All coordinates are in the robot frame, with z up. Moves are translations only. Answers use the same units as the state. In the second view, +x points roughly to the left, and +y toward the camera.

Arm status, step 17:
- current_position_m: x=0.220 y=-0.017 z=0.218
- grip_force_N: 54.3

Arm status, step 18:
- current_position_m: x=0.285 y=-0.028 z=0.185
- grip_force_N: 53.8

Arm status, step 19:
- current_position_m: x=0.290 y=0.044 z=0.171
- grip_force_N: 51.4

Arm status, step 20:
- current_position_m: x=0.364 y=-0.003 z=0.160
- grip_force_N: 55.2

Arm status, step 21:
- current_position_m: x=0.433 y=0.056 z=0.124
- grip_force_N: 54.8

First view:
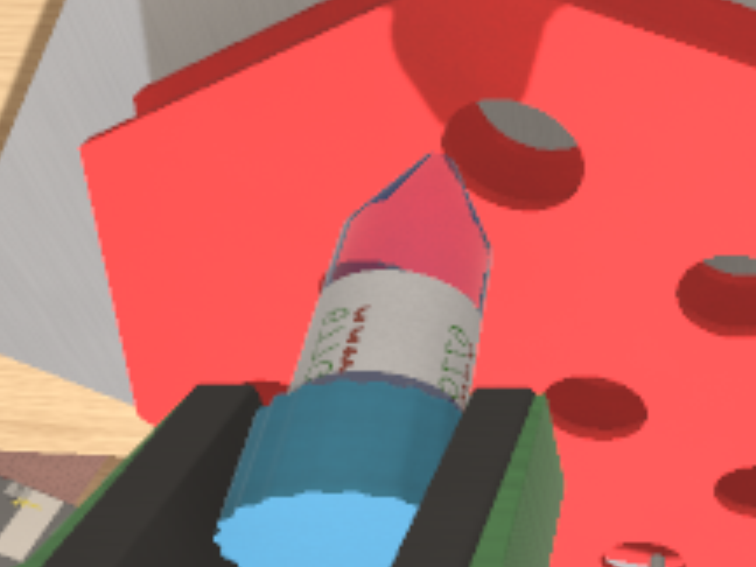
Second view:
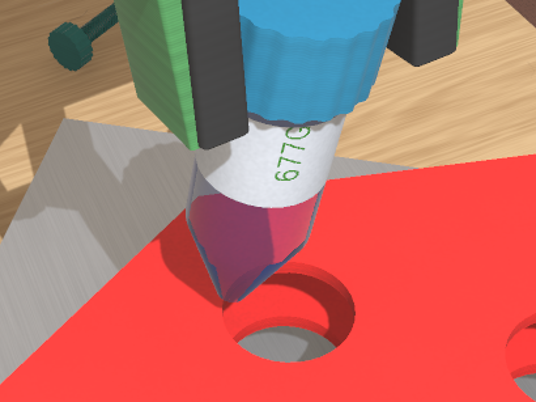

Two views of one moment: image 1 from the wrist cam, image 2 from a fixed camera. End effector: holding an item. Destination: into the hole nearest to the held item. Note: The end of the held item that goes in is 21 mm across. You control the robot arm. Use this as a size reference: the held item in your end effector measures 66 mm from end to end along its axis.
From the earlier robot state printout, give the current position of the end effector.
x=0.433 y=0.056 z=0.124
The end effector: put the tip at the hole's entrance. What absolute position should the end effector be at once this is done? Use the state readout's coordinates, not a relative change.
x=0.423 y=0.055 z=0.117
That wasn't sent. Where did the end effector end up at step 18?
x=0.285 y=-0.028 z=0.185
